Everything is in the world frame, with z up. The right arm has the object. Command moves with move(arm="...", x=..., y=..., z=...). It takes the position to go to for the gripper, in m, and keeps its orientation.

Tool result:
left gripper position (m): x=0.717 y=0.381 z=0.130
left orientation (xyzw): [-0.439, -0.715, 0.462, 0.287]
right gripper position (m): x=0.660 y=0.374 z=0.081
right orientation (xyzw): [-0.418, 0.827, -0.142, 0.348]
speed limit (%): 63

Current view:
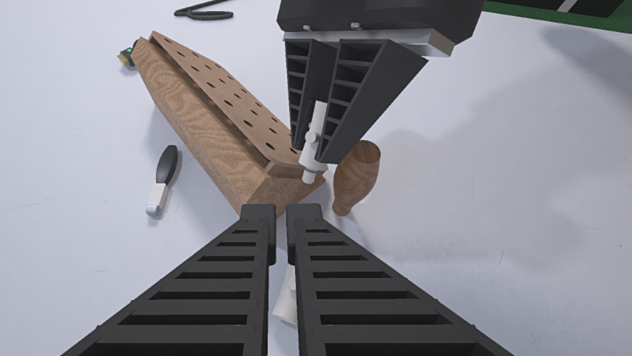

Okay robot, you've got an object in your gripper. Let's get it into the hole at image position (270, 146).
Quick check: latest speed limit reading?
63%
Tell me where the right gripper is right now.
x=0.660 y=0.374 z=0.081
